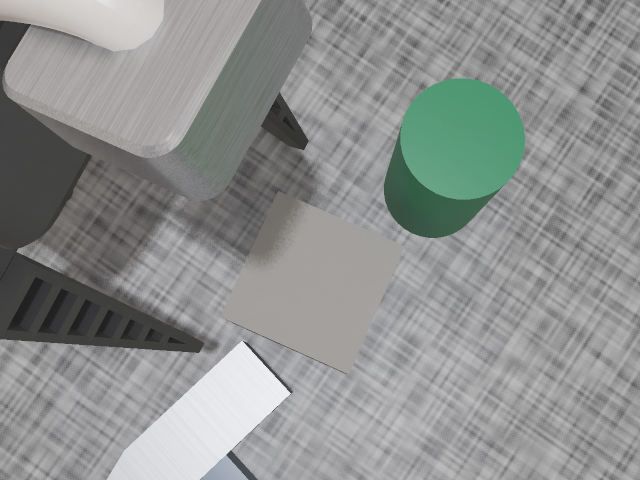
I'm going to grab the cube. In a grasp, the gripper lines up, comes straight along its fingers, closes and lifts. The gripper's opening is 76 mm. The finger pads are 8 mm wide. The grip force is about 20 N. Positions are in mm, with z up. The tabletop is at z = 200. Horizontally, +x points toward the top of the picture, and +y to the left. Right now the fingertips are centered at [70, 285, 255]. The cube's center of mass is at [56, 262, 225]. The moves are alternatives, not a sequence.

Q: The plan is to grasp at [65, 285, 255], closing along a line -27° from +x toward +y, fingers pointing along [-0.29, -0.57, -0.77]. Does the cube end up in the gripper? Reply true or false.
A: false

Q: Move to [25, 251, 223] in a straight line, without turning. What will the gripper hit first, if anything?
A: The cube

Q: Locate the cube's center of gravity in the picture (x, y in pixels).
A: [313, 287]

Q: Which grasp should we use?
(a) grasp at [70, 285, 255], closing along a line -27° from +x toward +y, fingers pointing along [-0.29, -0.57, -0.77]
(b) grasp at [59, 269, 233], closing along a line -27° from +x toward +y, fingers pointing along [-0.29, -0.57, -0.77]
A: (b)

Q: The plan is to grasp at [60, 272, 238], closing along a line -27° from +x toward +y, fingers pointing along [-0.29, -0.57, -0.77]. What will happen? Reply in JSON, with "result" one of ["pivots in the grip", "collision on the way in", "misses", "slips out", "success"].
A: {"result": "success"}
